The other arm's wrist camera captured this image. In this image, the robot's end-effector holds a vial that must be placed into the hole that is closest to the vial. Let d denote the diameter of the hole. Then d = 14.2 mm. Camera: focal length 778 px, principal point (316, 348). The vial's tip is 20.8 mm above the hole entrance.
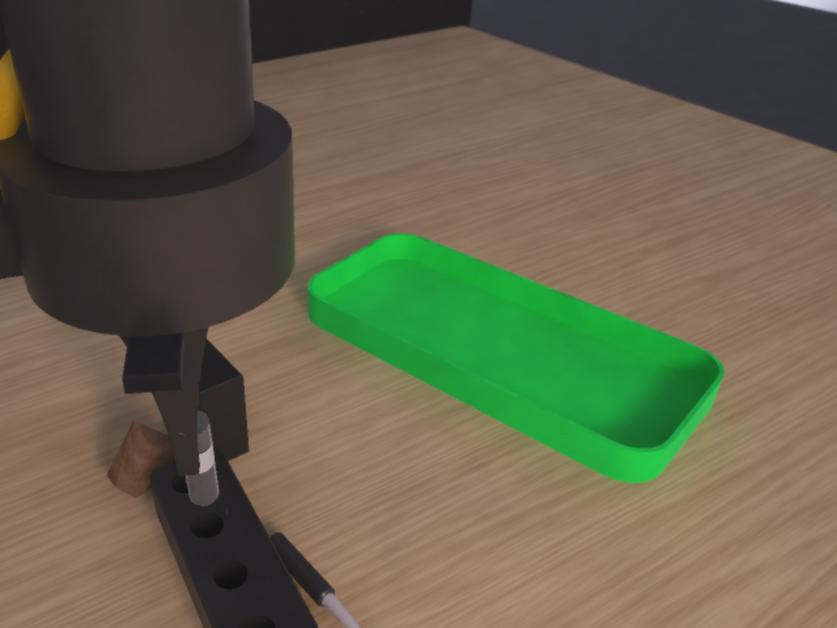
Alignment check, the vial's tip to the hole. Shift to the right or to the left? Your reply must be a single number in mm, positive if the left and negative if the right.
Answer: 0.4
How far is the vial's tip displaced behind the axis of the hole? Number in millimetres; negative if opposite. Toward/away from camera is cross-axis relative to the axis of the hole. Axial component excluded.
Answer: -1.5
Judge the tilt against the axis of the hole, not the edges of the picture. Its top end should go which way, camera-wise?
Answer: Away from the camera.
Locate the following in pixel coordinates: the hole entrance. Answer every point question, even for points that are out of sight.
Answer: (207, 525)
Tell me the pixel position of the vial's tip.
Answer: (204, 494)
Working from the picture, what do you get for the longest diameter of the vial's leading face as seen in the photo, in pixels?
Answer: 27 px
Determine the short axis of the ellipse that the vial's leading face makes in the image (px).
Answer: 22 px
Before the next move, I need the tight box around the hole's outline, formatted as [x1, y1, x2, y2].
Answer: [190, 512, 223, 538]
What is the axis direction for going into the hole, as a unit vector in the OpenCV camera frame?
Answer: [0.00, 0.80, 0.59]
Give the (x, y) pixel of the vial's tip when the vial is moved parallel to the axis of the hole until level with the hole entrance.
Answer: (208, 527)
